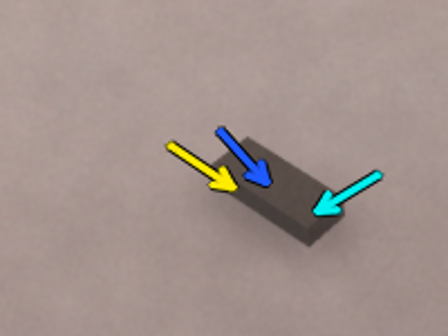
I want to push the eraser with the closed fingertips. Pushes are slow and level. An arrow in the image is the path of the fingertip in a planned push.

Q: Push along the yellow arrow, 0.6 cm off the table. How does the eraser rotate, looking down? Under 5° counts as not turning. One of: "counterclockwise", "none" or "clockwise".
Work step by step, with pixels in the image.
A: The push goes from (170, 145) to (232, 187).
In the image, it goes mostly right.
The center of mass is at (277, 190).
The push's line passes below the center of mass.
Pushing right, below the center of mass, turns it counterclockwise.
Answer: counterclockwise
